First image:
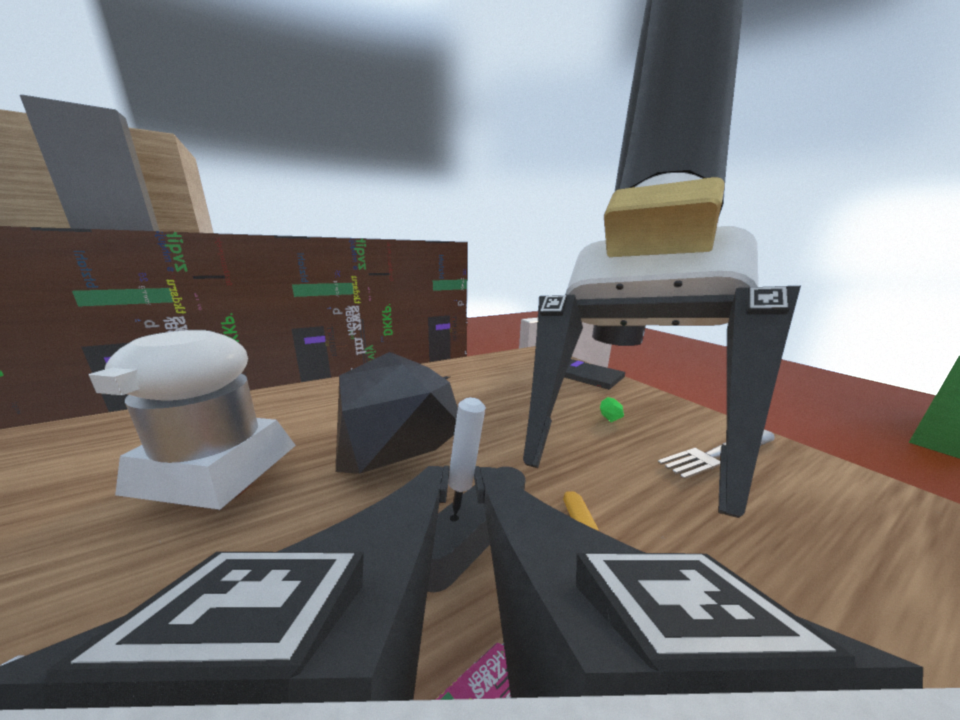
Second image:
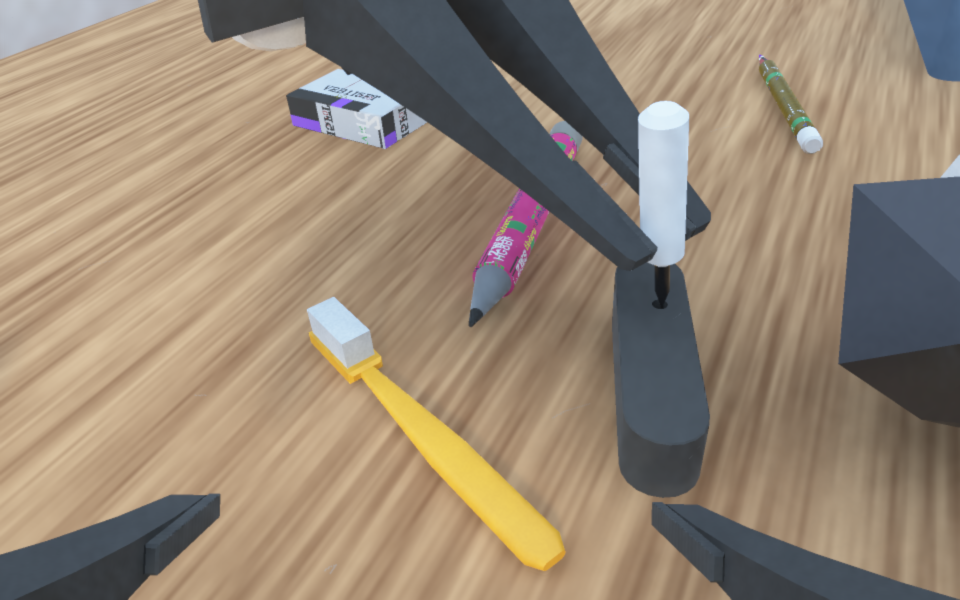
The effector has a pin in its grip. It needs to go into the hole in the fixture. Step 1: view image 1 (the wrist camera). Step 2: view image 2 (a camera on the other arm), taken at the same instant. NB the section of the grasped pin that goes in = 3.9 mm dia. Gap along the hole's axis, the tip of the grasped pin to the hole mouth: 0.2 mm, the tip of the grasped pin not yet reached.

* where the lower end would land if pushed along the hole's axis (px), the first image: (455, 516)
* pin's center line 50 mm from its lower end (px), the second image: (663, 142)
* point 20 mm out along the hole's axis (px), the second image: (666, 242)

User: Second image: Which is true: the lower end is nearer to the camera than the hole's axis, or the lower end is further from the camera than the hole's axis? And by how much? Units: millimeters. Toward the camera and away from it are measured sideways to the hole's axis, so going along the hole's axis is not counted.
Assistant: nearer, 1 mm

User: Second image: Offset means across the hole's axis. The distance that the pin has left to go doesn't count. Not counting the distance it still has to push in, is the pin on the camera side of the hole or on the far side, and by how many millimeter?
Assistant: On the camera side, 1 mm.
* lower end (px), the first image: (455, 516)
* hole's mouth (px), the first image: (454, 518)
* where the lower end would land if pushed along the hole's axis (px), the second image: (661, 306)
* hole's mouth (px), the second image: (659, 304)

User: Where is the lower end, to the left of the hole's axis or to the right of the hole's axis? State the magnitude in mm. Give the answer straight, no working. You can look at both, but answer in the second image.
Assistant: right, 1 mm

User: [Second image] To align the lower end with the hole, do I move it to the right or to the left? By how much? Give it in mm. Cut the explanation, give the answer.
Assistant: left, 1 mm
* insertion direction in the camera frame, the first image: [-0.02, 0.93, 0.36]
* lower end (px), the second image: (662, 306)

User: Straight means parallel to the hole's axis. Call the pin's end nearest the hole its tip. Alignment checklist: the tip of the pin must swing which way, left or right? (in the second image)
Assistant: left
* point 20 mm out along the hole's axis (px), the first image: (454, 482)
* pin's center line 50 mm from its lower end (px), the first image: (469, 420)

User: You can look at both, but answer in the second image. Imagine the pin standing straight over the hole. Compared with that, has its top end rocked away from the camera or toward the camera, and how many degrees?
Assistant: Toward the camera, 5.6 degrees.

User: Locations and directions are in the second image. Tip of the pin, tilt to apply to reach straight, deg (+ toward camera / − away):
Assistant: 5.6°

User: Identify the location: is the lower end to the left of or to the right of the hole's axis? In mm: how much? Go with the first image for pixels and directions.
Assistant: 0 mm

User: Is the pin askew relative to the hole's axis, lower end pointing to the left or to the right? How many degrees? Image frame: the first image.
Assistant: left, 7.0°
